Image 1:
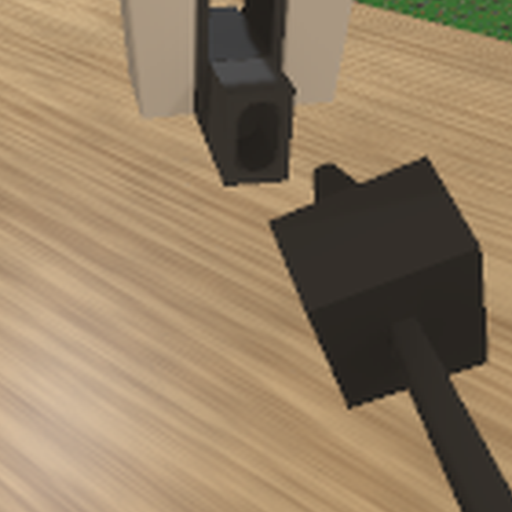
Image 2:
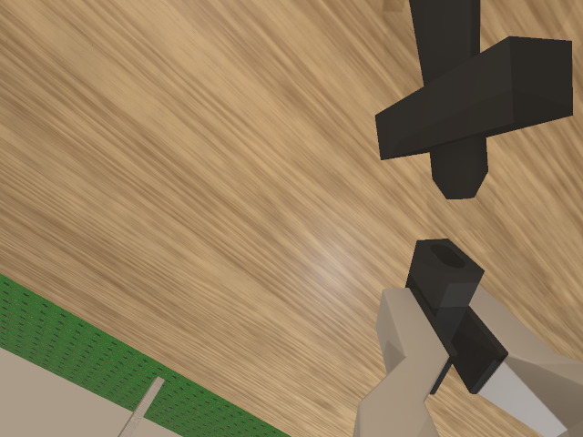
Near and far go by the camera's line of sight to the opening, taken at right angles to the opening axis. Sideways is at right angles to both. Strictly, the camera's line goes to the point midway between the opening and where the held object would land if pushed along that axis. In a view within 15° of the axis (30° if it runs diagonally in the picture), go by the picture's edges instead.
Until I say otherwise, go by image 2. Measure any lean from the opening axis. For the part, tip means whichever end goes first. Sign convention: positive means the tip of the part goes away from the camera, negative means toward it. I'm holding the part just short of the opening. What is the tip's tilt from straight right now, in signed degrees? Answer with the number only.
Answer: -12.2
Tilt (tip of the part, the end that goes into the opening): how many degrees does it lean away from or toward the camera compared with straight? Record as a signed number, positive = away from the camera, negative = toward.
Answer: -12.2°
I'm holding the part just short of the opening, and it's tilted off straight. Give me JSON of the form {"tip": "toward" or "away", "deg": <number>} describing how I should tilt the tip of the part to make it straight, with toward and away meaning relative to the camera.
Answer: {"tip": "away", "deg": 12.2}
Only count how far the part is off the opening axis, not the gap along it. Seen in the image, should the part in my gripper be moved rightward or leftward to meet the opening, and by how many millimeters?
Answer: Rightward, 1.3 mm
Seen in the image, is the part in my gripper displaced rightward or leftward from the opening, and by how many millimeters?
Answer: Leftward, 1.3 mm
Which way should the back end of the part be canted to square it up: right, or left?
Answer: It should be canted right.
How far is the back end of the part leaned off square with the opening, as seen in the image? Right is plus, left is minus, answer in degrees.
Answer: -18.4°
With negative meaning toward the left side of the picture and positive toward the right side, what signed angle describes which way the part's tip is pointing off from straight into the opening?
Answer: +18.4°
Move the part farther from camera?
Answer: Yes
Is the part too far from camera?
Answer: No
